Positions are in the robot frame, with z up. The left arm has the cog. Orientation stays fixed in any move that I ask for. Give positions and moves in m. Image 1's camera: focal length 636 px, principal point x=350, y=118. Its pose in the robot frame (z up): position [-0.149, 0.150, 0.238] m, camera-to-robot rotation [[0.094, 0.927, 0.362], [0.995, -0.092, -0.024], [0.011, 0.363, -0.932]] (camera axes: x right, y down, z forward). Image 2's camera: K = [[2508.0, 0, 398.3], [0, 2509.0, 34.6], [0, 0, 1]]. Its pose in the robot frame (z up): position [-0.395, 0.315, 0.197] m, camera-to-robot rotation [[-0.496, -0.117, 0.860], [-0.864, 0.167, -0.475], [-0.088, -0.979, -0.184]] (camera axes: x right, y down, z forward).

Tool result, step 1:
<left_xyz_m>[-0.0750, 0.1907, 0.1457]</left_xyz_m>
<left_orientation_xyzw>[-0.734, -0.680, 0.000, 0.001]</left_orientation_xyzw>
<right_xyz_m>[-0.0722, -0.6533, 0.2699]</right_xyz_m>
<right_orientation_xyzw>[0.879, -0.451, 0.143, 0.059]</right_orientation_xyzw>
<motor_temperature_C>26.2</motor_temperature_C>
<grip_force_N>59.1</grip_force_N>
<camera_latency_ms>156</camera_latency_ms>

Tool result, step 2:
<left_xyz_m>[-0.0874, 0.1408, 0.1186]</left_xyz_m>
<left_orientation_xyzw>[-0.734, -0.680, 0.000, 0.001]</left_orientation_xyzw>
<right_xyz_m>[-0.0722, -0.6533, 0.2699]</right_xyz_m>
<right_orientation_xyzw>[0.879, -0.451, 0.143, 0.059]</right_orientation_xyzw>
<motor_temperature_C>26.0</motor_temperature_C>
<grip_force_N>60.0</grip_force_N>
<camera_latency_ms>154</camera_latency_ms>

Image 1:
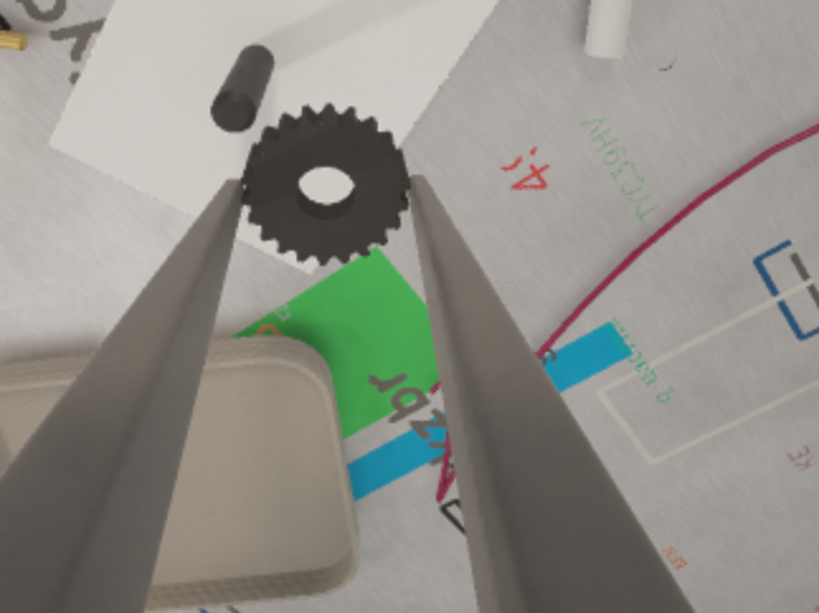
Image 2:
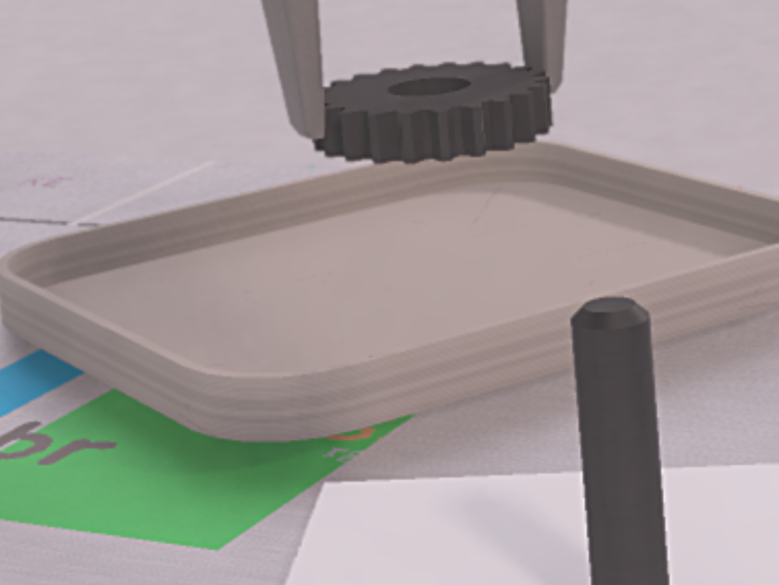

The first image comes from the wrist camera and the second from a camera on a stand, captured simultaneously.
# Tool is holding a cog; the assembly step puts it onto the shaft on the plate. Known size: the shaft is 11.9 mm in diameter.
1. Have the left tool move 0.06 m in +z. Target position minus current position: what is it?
[0.0000, 0.0000, 0.0600]
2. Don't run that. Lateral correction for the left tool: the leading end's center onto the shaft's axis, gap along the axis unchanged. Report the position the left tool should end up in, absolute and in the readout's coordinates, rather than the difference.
[-0.0930, 0.1164, 0.1186]
